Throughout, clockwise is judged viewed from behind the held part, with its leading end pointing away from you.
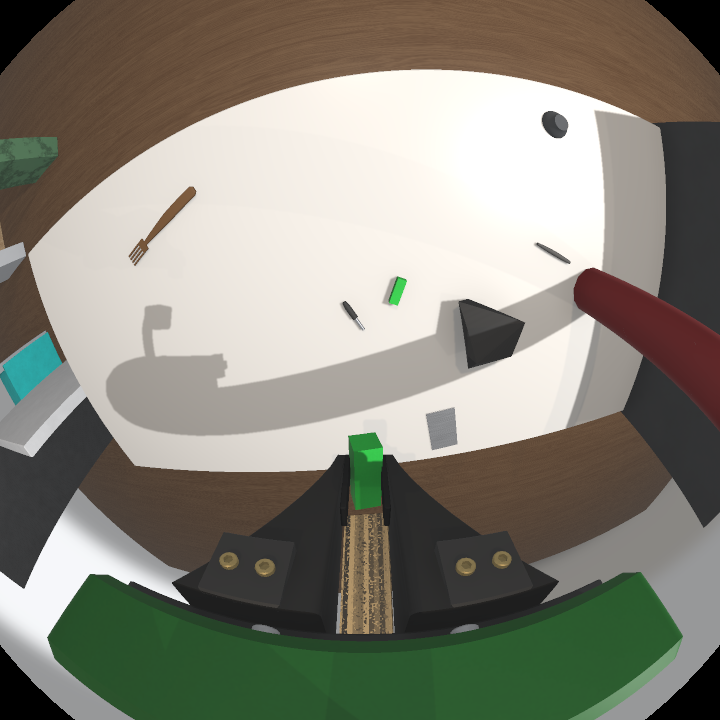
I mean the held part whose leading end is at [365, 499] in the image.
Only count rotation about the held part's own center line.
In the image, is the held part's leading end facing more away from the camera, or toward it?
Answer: Away
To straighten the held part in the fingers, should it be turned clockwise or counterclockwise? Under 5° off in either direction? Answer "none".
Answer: Clockwise
